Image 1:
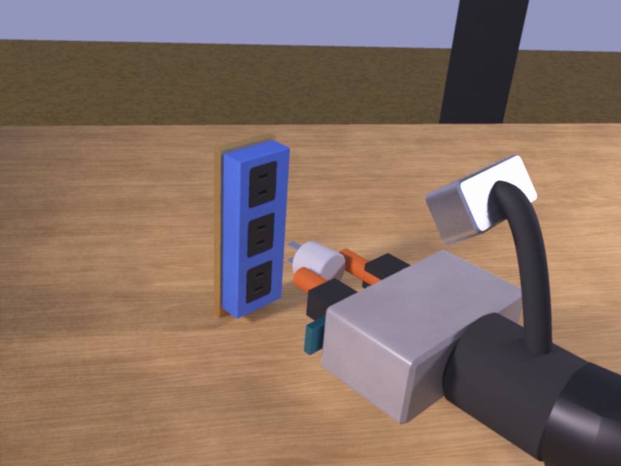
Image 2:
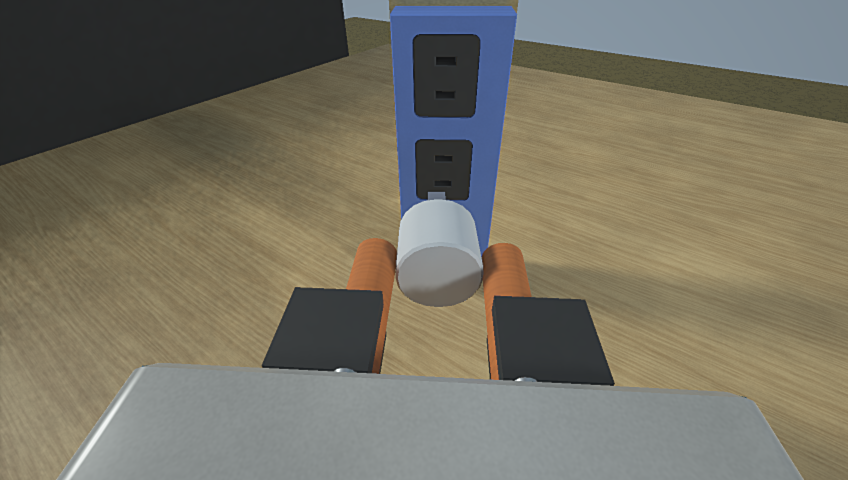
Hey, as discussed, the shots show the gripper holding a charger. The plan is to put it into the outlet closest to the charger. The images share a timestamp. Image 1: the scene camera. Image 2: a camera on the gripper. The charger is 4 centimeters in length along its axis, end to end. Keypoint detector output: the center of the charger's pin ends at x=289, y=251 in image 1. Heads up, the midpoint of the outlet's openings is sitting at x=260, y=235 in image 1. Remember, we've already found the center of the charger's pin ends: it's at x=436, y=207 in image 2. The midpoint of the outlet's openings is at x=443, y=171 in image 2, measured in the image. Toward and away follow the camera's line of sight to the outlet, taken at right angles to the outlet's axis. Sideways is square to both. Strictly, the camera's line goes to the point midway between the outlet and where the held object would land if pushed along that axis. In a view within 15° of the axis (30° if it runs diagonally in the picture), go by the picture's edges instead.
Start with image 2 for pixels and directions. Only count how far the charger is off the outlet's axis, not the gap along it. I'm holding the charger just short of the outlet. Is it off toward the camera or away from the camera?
It's off toward the camera.
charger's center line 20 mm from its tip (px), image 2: x=437, y=238
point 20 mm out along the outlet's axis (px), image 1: x=279, y=246
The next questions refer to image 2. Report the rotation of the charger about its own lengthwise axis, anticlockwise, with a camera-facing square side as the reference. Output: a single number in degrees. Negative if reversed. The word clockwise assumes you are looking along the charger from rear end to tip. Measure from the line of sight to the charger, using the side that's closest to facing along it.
-4
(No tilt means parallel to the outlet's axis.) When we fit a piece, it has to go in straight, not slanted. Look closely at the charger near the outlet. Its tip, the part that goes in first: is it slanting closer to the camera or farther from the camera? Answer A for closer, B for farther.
B
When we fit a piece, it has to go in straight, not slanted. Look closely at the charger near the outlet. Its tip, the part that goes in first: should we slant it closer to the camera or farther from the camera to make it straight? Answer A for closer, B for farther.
A
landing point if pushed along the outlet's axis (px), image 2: x=438, y=166
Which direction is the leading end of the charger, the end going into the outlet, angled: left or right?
left
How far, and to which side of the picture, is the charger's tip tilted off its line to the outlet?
3° to the left
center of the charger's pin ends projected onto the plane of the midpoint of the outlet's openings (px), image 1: x=258, y=232
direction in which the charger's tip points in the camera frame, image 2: [0.00, -0.60, 0.80]
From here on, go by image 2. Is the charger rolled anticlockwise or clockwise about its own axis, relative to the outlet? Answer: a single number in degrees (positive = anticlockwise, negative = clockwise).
-1
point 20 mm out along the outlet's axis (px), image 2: x=442, y=195
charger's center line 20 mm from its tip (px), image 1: x=310, y=261
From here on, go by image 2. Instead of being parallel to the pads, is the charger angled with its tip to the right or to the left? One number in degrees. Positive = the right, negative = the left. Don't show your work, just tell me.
-3
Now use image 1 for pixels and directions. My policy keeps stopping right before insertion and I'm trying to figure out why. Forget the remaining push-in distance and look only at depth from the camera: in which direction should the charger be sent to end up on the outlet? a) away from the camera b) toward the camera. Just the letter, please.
a
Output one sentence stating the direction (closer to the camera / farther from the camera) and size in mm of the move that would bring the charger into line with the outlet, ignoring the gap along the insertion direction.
Move it 3.5 mm farther from the camera.
